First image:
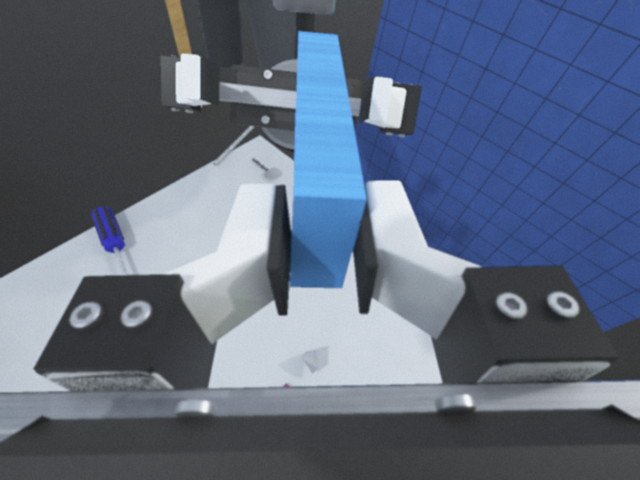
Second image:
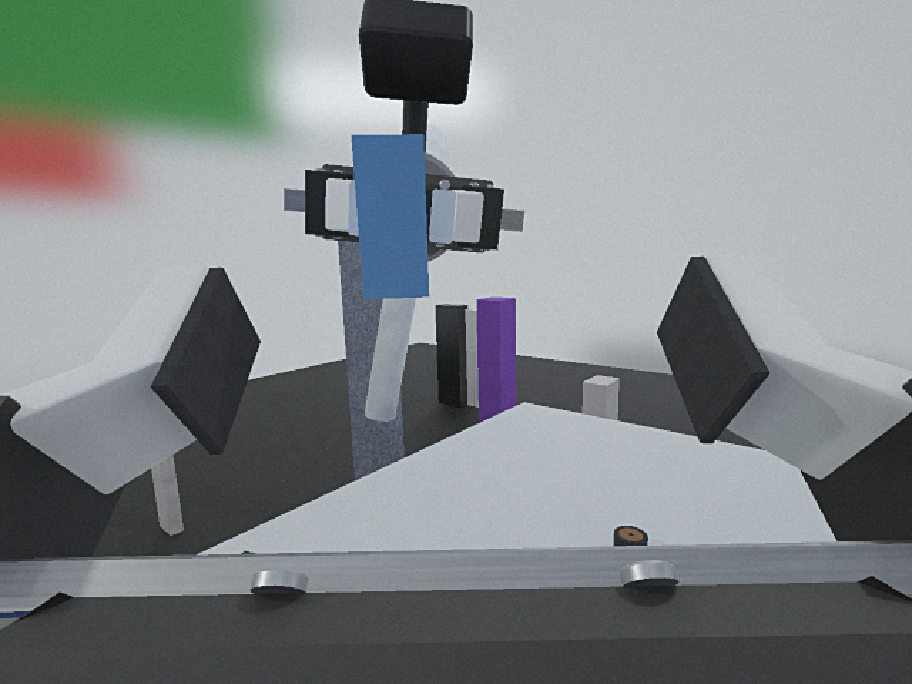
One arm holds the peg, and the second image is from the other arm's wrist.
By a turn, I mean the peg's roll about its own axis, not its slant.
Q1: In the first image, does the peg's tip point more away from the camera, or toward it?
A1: Away
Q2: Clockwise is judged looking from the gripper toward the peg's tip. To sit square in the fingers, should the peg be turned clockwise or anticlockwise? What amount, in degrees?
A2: 6° anticlockwise
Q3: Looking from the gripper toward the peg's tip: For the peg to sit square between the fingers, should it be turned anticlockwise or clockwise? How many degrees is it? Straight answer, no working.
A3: 6° anticlockwise
